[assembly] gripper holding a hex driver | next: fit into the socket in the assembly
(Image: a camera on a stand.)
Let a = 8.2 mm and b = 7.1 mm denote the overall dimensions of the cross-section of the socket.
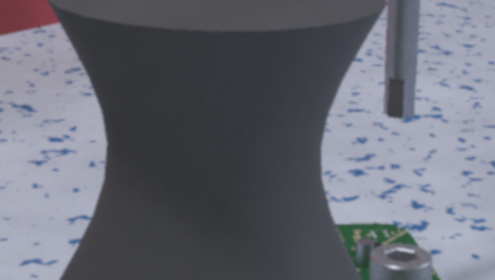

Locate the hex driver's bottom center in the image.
[398, 114]

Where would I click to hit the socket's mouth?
[401, 255]

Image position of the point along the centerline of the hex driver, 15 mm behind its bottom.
[401, 54]

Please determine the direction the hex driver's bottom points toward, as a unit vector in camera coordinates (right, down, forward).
[-0.02, 0.96, 0.27]

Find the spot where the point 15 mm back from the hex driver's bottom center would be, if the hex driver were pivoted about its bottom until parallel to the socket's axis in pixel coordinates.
[402, 53]

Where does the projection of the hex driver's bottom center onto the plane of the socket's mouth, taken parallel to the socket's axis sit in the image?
[391, 251]

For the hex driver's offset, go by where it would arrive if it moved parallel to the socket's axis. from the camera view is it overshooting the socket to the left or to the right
to the left

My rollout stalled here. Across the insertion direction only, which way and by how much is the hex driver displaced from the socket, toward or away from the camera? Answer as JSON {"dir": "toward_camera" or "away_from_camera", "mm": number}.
{"dir": "away_from_camera", "mm": 1}

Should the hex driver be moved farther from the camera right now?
No

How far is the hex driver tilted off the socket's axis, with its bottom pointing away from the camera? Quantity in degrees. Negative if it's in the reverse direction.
+3
